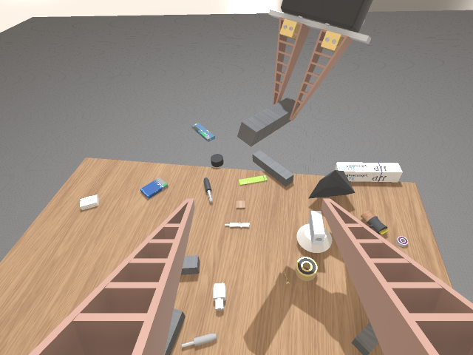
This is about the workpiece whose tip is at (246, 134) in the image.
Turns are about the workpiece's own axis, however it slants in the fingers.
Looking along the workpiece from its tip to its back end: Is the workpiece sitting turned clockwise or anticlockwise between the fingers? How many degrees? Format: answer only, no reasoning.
10 degrees clockwise

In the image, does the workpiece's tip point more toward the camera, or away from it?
Toward
